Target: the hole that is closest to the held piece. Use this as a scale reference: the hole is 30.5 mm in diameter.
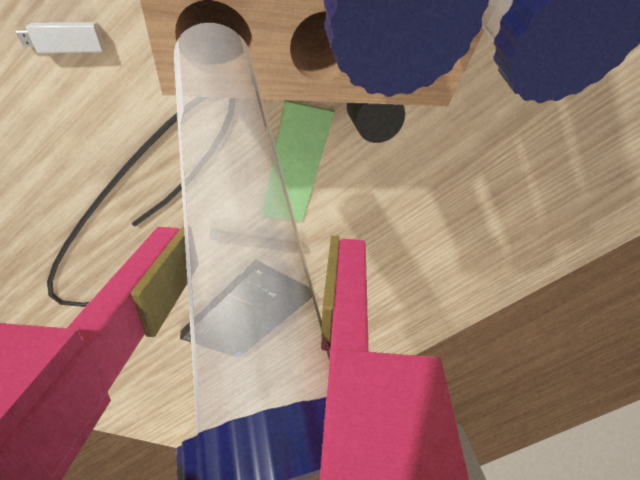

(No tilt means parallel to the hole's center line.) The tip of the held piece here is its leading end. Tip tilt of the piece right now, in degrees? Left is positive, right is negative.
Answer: +6°
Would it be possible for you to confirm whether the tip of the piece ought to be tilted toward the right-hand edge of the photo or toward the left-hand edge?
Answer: It ought to be tilted toward the right-hand edge.
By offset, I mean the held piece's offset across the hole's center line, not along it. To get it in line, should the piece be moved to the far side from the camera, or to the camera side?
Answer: To the far side from the camera, 1.5 mm.
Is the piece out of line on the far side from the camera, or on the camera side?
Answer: On the camera side, 1.5 mm.
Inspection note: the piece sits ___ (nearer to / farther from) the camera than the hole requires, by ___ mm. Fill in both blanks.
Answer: Nearer to, 1.5 mm
